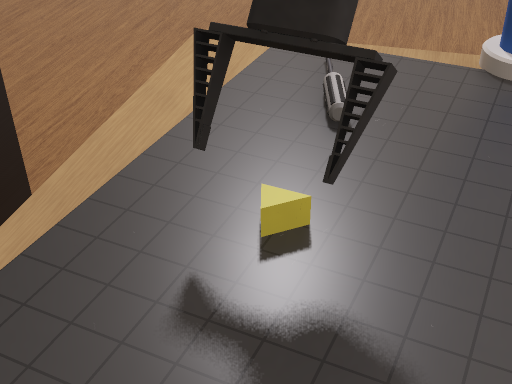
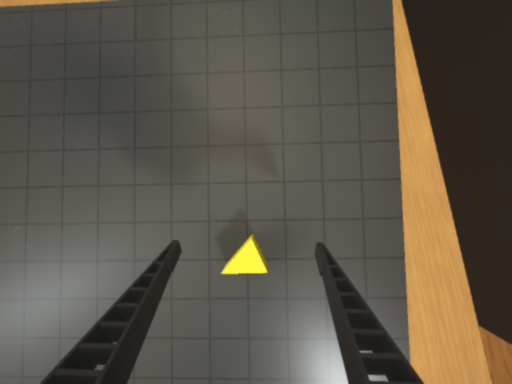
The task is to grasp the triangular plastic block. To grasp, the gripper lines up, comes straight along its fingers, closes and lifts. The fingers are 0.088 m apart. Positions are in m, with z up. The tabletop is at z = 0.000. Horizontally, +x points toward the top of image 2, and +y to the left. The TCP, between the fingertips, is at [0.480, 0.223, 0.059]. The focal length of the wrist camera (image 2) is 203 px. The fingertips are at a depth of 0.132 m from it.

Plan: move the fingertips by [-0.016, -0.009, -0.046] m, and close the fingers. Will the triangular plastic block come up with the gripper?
Yes

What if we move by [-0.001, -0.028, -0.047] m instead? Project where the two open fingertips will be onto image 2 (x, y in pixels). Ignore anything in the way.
[233, 235] and [333, 237]

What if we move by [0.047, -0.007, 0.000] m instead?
[191, 174] and [325, 175]
